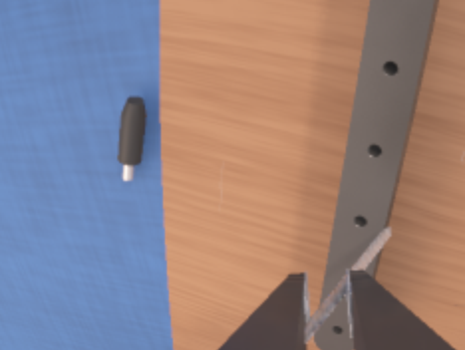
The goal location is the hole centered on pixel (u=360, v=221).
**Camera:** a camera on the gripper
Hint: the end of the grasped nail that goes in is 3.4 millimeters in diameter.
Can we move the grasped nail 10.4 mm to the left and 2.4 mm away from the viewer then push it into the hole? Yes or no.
No. Tilt the grasped nail's tail end 11 degrees to the right and 5 degrees away from the viewer, pivoting on its tip. Then make that move, and push it straight in.
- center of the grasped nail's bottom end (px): (391, 227)
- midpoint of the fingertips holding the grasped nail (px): (327, 290)
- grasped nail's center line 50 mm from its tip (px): (328, 306)
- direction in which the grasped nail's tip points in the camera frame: [0.45, -0.42, 0.79]
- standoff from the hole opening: 0.2 mm
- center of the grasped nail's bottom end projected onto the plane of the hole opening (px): (391, 226)
